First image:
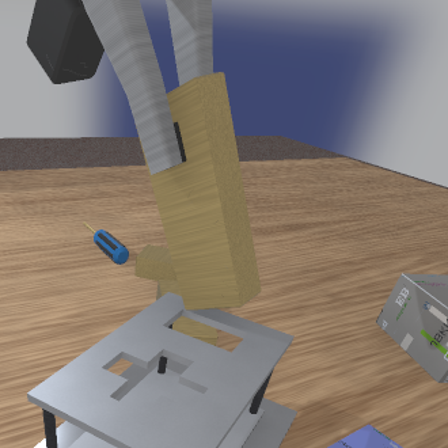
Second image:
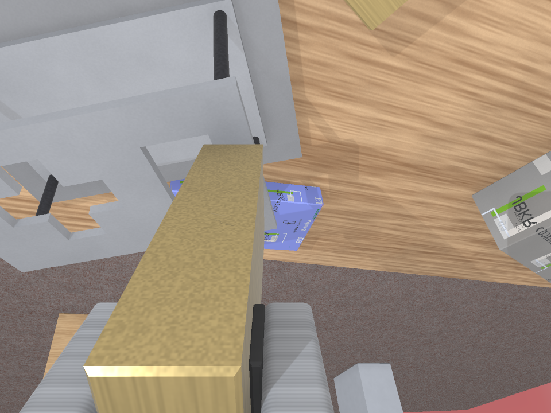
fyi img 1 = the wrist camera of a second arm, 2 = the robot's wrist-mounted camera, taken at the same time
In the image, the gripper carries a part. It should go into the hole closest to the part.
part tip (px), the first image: (222, 302)
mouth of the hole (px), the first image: (205, 329)
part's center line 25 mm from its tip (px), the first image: (211, 252)
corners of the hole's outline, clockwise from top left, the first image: (162, 325), (182, 309), (248, 333), (231, 352)
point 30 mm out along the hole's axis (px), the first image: (218, 271)
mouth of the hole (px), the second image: (193, 179)
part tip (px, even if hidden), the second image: (236, 192)
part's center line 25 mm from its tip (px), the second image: (227, 229)
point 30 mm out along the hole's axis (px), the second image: (190, 252)
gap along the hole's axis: 9.1 mm
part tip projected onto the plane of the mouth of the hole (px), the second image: (235, 172)
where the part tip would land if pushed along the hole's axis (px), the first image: (218, 318)

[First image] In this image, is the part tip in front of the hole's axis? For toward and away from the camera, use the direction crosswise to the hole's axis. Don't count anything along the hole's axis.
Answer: no

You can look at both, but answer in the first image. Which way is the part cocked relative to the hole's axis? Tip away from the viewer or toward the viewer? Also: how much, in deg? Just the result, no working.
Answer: 8 degrees toward

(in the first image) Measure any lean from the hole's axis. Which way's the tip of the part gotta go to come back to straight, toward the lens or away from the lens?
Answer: Away

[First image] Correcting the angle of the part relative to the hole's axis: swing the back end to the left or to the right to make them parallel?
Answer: right

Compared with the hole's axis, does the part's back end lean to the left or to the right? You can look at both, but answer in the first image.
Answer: left

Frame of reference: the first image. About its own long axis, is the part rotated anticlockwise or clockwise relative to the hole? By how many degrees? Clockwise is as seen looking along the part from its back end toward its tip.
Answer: 10 degrees clockwise

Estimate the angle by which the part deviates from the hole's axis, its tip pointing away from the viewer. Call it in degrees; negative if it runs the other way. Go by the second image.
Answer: 25
